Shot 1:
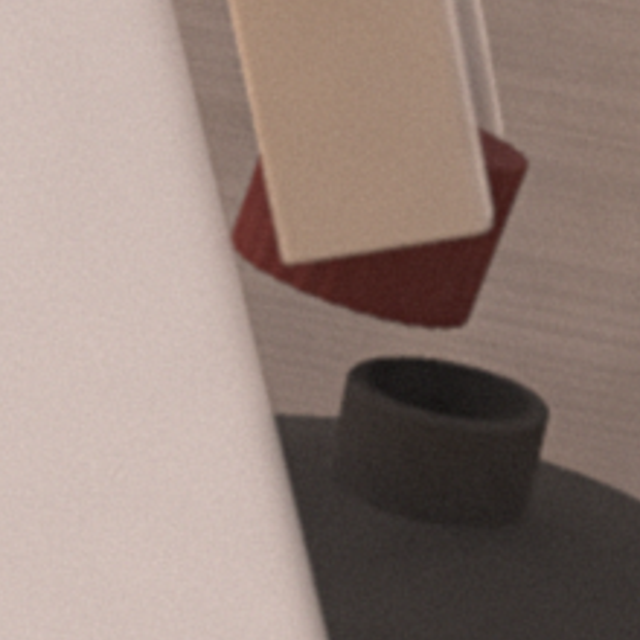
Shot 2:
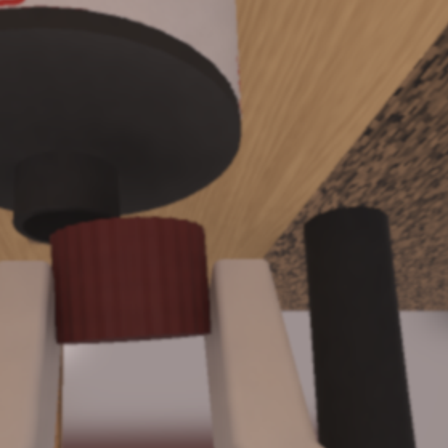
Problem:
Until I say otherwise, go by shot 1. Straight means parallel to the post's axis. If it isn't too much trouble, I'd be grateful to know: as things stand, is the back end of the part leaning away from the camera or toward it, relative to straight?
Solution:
Away

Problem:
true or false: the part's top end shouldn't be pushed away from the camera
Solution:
true

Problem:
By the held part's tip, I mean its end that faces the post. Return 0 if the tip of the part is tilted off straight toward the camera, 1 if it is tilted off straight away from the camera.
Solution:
0

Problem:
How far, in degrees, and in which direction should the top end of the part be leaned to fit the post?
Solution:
9° to the left

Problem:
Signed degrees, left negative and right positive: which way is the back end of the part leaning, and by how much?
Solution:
+9°

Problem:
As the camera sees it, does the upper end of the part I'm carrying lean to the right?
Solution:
Yes

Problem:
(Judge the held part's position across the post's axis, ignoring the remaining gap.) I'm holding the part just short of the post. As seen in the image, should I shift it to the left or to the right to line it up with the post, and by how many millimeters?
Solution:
To the right, 10.3 mm

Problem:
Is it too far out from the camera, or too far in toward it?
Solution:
Too far out from the camera, 9.9 mm.
